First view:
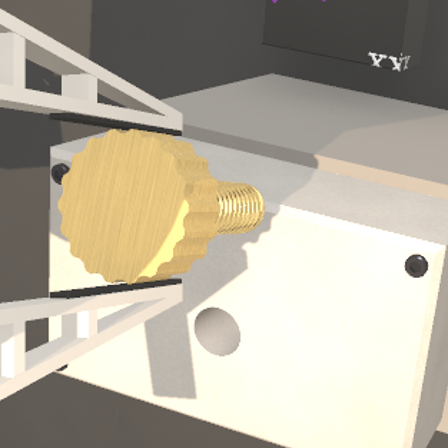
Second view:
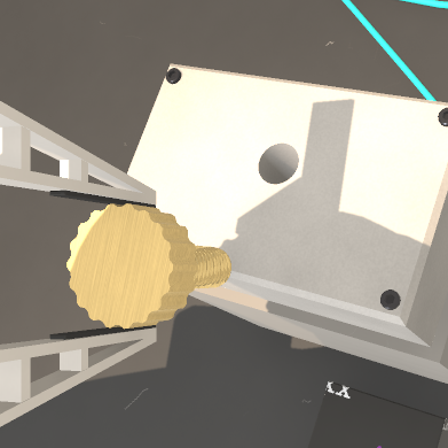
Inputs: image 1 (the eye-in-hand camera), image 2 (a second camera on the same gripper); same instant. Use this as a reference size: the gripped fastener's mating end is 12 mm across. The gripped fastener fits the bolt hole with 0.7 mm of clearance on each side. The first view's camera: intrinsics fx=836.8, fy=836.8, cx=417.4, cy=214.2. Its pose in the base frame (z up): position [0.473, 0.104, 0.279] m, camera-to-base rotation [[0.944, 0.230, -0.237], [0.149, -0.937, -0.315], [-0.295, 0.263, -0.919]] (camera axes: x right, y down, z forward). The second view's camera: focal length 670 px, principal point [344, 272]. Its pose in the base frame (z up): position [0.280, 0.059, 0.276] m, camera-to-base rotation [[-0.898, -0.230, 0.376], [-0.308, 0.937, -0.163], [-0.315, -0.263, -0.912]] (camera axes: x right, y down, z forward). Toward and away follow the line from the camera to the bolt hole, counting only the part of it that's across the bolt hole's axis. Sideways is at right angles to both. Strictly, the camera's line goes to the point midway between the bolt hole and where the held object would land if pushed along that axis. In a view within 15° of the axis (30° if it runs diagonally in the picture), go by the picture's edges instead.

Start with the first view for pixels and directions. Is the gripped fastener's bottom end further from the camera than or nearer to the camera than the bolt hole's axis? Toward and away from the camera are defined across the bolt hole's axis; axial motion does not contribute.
Nearer
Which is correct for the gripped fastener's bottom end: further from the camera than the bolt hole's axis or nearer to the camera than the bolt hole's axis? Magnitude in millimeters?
Nearer, 29.4 mm
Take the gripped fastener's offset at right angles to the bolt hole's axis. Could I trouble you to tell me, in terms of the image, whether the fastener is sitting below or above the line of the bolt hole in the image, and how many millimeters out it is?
Above, 21.7 mm
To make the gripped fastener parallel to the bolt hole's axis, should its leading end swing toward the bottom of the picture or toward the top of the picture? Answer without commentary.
Up
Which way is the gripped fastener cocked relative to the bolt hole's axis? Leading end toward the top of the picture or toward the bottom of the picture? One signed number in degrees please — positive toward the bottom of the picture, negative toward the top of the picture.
13
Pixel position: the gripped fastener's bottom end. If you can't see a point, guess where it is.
[243, 208]
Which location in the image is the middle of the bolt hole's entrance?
[217, 331]
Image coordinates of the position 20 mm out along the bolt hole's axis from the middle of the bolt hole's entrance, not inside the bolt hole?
[172, 365]
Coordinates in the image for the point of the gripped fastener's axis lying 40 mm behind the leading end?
[134, 206]
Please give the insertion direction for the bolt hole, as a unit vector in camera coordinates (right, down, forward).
[0.29, -0.26, 0.92]
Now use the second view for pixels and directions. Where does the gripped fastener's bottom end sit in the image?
[214, 267]
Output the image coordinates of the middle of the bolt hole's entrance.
[278, 163]
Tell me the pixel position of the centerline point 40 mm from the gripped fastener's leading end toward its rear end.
[128, 266]
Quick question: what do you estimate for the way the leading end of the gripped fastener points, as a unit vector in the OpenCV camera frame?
[0.32, 0.00, 0.95]
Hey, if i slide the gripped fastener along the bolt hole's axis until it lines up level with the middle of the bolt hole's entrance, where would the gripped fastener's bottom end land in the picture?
[220, 270]
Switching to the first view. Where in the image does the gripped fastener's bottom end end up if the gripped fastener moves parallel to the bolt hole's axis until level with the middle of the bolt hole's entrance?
[251, 203]
